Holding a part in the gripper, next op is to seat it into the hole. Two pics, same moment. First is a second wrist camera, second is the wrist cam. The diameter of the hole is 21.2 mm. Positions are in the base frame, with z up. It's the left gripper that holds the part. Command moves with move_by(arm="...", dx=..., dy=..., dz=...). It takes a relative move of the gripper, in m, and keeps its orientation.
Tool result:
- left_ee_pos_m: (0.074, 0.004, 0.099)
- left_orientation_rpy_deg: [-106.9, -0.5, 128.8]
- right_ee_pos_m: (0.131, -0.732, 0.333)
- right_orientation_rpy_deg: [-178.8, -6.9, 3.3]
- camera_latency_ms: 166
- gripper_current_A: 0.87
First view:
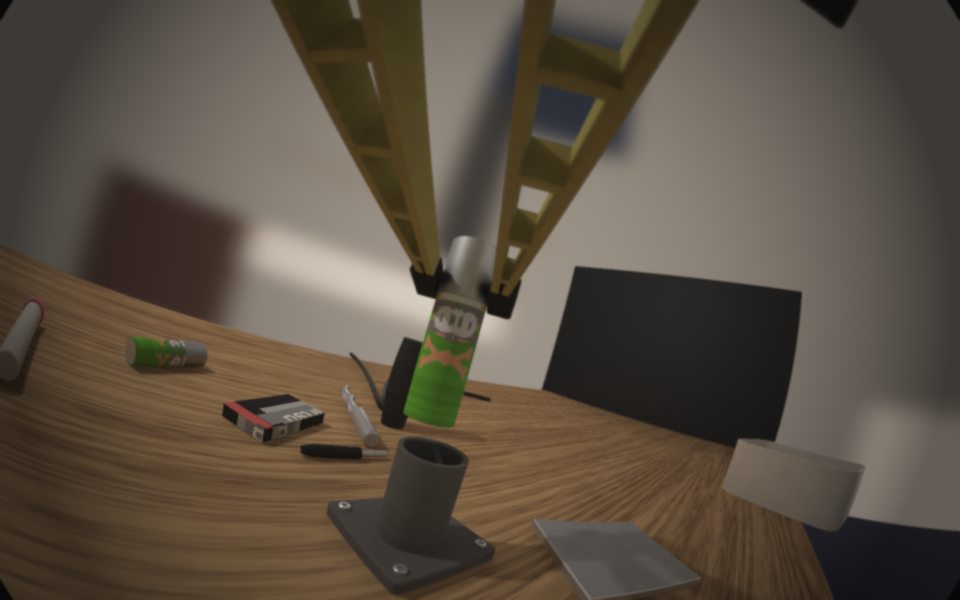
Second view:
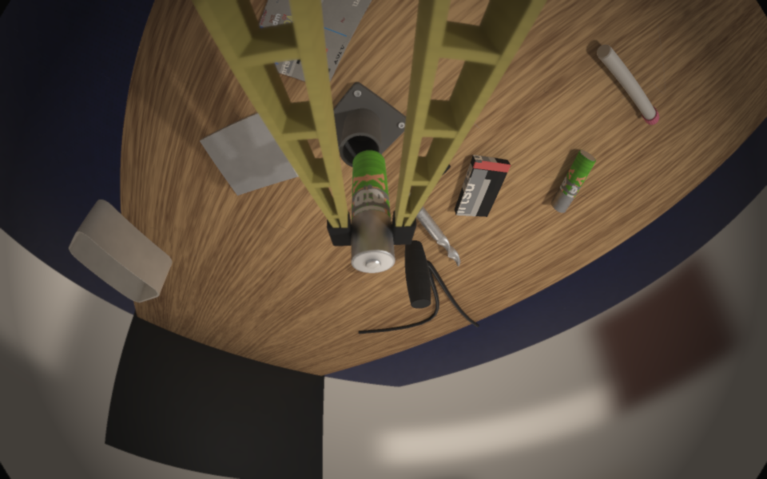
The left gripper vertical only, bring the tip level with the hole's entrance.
move_by(arm="left", dx=0.000, dy=0.000, dz=-0.010)
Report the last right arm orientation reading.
[-178.8, -6.9, 3.3]
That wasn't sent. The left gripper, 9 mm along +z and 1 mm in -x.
move_by(arm="left", dx=-0.001, dy=0.000, dz=0.009)
